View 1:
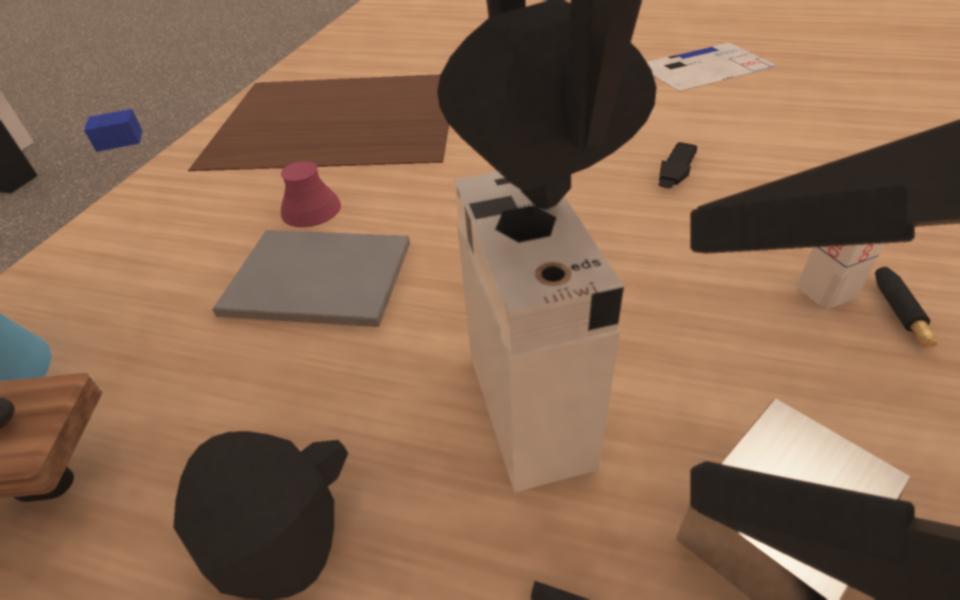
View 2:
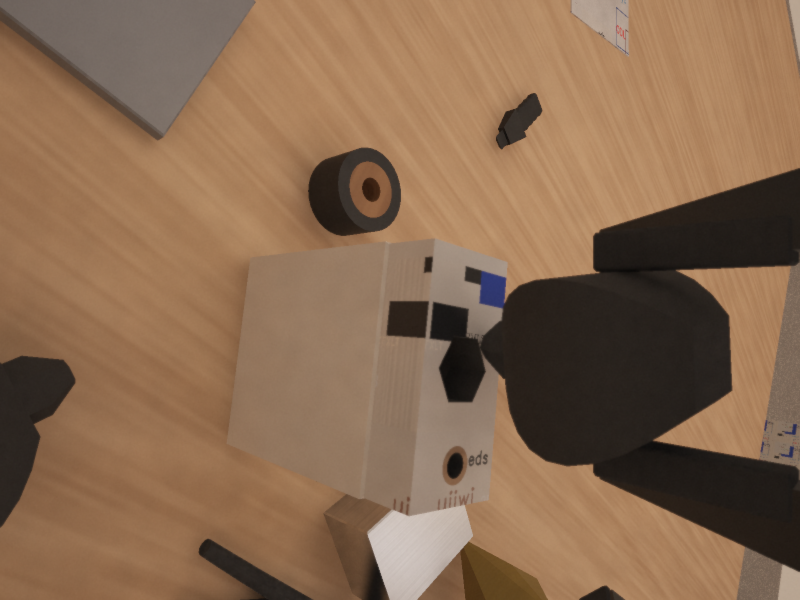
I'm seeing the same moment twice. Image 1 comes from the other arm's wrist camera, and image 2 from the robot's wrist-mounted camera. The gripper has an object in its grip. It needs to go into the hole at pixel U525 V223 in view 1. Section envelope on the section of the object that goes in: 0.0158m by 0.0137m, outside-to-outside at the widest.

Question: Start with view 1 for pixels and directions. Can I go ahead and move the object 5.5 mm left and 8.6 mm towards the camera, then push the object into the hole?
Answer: No. Swing the object's tail end 2.5° right, pivoting on its tip. Twist it 13.0° clockwise, as seen from its tail end. Then make that move, and push it straight in.

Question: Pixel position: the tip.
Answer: x=546, y=203

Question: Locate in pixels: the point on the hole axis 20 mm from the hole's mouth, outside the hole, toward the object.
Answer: x=525, y=158

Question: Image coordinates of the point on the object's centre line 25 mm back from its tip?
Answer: x=543, y=121

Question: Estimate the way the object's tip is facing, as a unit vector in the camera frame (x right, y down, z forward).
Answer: [0.10, 0.72, 0.69]

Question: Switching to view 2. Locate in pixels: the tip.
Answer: x=488, y=345

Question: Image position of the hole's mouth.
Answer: x=463, y=369

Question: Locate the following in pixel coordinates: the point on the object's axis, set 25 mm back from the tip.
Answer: x=580, y=352

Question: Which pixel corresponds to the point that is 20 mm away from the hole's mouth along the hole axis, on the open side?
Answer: x=537, y=378

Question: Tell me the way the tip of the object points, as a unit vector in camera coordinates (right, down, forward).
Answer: [-0.66, 0.01, 0.75]

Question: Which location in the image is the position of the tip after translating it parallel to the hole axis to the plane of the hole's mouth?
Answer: x=485, y=345

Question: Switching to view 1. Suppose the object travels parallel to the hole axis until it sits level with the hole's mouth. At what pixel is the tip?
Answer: x=545, y=205

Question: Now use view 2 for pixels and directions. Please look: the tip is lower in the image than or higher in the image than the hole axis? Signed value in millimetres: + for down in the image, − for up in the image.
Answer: -6.3

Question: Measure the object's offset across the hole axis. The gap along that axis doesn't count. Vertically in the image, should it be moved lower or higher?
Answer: Lower
